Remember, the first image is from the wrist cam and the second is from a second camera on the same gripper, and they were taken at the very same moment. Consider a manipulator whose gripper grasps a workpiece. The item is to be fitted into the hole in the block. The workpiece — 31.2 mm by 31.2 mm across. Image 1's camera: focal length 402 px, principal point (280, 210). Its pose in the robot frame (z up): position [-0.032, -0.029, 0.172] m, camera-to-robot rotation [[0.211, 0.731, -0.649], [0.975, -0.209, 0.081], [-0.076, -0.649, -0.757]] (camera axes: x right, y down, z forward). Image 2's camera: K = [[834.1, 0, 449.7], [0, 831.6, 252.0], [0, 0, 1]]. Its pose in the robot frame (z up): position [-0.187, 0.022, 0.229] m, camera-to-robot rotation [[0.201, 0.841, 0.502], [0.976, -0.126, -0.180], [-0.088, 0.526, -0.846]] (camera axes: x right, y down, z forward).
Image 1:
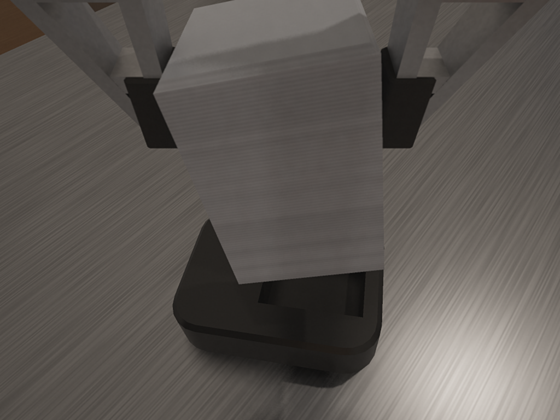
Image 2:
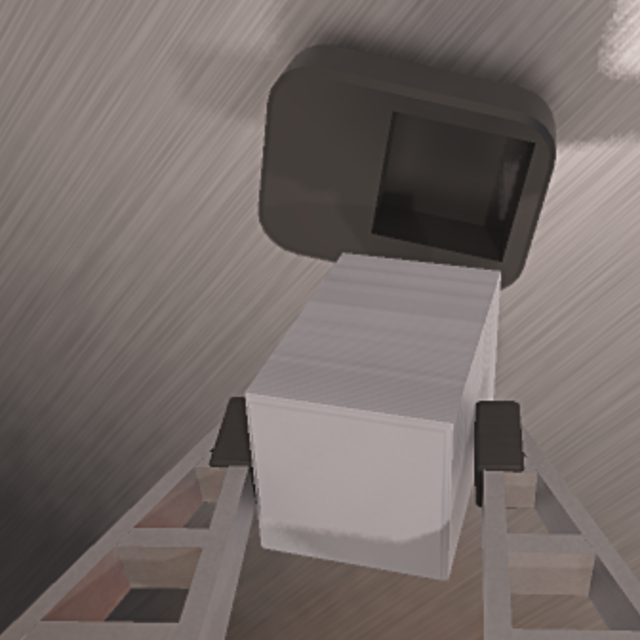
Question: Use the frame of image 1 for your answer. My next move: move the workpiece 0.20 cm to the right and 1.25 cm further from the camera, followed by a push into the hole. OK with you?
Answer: Not yet. Swing the workpiece's rear end 7 degrees to the right and 5 degrees nearer to the camera, pivoting on its leading end. Roll it 11 degrees clockwise, as seen from its rear end. Then make that move, and slide it straight in.
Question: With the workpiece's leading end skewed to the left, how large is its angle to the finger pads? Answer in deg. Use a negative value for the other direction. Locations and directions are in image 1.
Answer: -11
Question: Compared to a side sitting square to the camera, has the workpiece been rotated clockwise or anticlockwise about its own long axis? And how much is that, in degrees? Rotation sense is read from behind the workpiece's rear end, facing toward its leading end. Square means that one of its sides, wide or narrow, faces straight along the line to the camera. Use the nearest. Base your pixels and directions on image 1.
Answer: Clockwise, 7 degrees
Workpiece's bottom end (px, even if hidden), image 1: (307, 227)
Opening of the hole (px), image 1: (316, 265)
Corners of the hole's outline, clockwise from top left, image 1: (277, 222), (368, 231), (362, 317), (257, 302)
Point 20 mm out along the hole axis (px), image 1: (315, 228)
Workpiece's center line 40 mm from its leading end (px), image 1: (275, 73)
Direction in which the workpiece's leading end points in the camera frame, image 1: [0.19, 0.70, 0.69]
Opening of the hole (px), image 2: (449, 190)
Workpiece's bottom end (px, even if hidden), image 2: (421, 327)
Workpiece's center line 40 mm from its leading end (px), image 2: (364, 457)
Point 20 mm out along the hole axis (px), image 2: (441, 234)
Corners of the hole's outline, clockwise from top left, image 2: (392, 110), (535, 142), (502, 262), (370, 233)
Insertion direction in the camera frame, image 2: [0.09, -0.53, 0.85]
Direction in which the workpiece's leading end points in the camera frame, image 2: [0.20, -0.44, 0.87]
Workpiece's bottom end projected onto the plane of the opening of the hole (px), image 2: (439, 235)
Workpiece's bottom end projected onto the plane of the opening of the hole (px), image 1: (310, 299)
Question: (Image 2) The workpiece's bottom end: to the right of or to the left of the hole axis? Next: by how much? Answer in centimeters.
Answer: Left, 0.04 cm
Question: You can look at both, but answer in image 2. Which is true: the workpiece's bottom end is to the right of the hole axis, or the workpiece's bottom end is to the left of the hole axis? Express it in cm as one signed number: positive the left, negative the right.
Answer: 0.04
